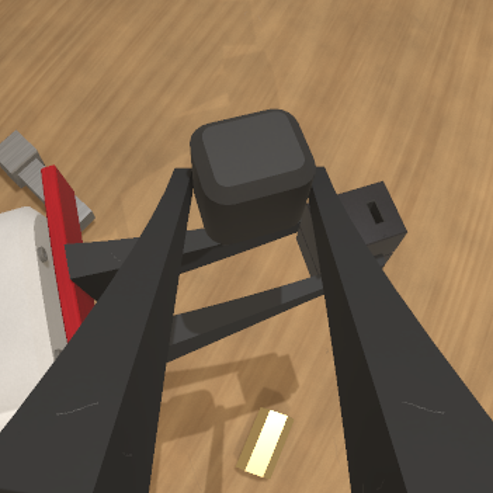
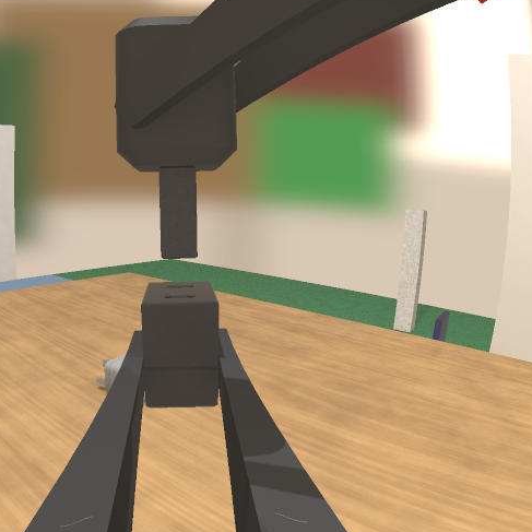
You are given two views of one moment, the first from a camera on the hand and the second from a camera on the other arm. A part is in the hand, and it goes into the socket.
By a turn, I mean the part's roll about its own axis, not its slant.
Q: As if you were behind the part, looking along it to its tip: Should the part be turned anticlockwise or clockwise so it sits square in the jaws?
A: Clockwise
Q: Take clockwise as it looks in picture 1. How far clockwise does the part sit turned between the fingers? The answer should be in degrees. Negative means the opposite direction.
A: -17
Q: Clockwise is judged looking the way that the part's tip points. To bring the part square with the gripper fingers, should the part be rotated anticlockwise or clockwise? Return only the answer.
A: Clockwise
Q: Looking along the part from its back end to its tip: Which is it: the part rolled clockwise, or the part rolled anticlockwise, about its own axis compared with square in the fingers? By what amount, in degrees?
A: Anticlockwise, 17°
